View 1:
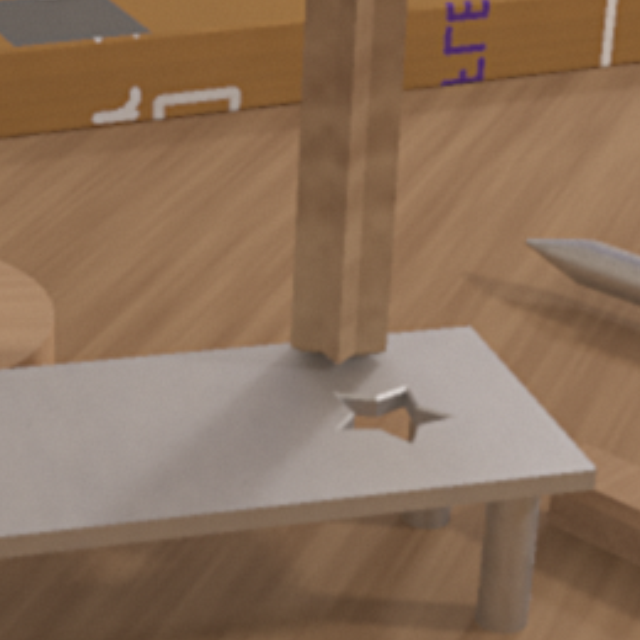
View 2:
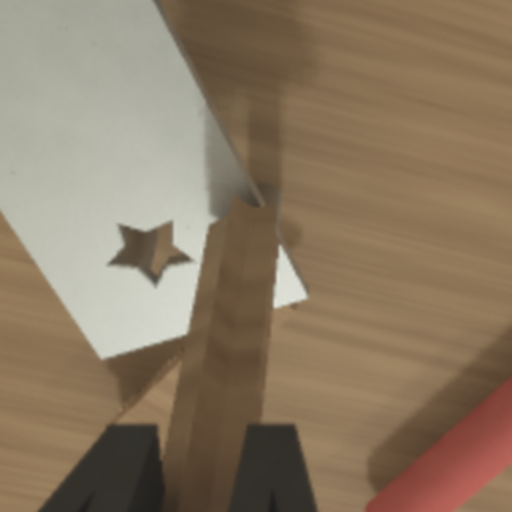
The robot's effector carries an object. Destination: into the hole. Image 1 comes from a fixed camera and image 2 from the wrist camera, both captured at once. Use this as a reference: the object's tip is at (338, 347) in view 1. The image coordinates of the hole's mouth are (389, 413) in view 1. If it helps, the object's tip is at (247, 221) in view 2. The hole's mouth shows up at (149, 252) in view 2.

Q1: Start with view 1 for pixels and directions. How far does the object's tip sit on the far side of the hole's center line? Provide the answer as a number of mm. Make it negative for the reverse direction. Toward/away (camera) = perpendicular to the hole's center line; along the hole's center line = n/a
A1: 13.2

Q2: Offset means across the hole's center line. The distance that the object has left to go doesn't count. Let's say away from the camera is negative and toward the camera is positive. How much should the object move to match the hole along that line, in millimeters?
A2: +13.2 mm

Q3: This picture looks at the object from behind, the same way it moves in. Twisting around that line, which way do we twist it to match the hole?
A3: Counterclockwise.

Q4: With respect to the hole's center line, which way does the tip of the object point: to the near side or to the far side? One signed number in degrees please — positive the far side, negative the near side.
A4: 0

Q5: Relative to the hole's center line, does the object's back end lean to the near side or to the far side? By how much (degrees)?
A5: 0 deg

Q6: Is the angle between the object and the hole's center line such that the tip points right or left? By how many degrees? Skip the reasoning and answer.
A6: right, 1 deg

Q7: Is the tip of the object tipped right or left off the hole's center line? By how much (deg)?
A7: right, 1 deg

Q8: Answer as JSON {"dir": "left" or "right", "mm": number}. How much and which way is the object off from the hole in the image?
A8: {"dir": "left", "mm": 5.4}

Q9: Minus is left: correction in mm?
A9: 5.4 mm
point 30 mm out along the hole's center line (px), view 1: (411, 117)
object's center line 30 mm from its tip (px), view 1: (353, 63)
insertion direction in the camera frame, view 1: [-0.05, 0.93, 0.38]
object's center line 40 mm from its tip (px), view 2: (211, 470)
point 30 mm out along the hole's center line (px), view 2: (104, 431)
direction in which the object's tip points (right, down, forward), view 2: [-0.04, -0.49, 0.87]
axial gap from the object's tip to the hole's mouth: 0.2 mm
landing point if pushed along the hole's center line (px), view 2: (247, 220)
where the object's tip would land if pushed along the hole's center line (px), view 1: (338, 349)

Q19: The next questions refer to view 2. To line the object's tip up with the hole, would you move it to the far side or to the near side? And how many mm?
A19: far side, 8.0 mm

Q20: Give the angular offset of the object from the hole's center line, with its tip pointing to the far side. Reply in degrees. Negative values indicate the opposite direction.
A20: 1
